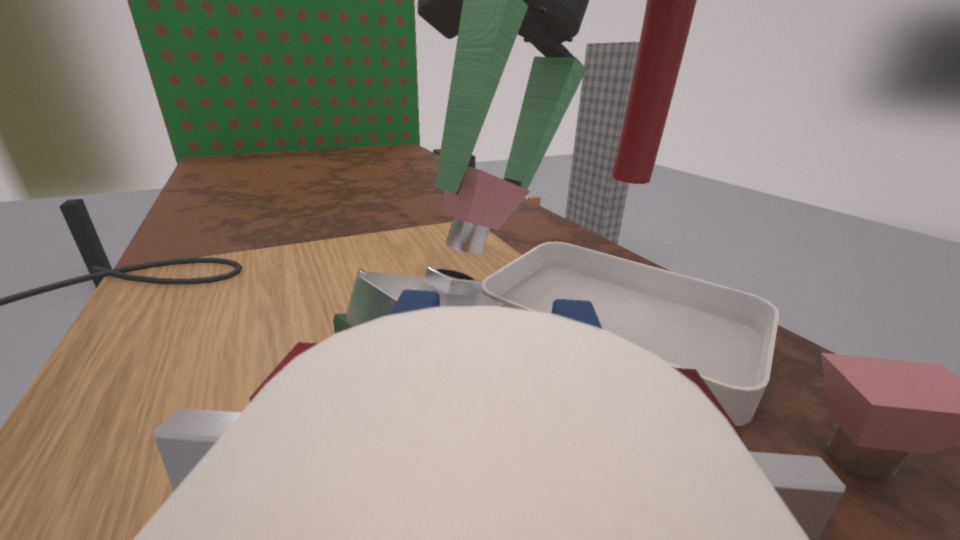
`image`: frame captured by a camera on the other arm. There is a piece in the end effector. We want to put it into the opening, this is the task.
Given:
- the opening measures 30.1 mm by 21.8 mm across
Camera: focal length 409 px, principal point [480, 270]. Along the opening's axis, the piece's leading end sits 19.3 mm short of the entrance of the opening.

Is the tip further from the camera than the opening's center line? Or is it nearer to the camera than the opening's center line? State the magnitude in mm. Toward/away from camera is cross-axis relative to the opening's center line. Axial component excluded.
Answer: Can't tell exactly from this view: somewhere between 6.0 mm nearer and 11.0 mm further. A closer look or another angle would help.
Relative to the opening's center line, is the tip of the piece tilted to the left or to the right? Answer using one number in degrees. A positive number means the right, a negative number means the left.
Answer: 0
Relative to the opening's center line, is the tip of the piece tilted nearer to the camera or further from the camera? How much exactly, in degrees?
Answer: 0 degrees
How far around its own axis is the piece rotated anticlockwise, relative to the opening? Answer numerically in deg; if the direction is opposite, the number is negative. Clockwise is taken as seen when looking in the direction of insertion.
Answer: 0
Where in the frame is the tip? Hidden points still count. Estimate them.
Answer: [463, 249]
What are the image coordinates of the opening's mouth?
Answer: [455, 274]
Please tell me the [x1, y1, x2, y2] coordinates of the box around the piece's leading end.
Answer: [446, 244, 480, 254]
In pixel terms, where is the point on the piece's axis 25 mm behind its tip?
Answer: [474, 216]
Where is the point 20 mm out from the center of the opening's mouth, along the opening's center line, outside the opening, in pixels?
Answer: [463, 248]
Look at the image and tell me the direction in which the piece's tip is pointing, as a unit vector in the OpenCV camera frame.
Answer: [-0.31, 0.94, 0.15]
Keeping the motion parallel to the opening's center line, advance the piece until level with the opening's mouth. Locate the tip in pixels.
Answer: [455, 274]
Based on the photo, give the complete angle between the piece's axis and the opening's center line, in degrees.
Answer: 0
